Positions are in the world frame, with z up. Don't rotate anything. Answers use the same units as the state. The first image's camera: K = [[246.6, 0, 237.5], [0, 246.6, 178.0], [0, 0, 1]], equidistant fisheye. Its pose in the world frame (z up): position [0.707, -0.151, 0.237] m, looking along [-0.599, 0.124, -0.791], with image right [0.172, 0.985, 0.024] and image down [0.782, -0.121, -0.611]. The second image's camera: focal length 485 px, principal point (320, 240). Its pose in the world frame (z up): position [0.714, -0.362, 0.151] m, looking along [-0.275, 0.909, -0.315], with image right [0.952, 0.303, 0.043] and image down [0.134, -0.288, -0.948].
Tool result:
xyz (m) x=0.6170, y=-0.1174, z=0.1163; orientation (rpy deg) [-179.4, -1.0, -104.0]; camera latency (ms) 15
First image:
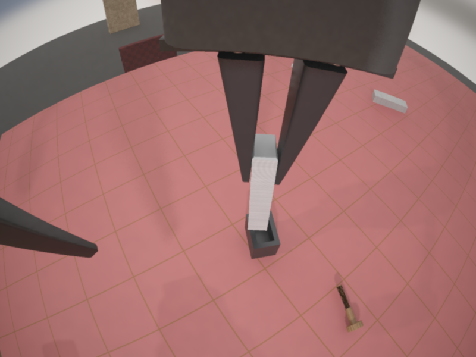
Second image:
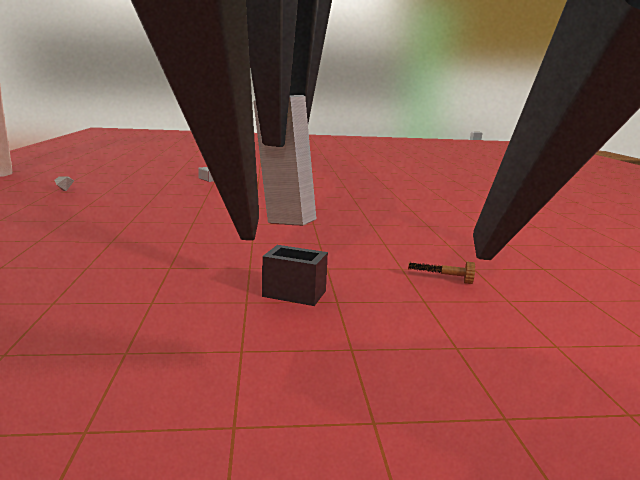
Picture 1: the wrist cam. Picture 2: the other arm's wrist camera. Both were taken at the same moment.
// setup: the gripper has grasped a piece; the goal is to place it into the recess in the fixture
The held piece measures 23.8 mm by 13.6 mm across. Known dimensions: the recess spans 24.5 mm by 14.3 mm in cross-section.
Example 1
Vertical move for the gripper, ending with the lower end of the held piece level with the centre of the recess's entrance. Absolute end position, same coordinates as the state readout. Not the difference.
x=0.6170, y=-0.1174, z=0.0951
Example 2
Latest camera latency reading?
15 ms
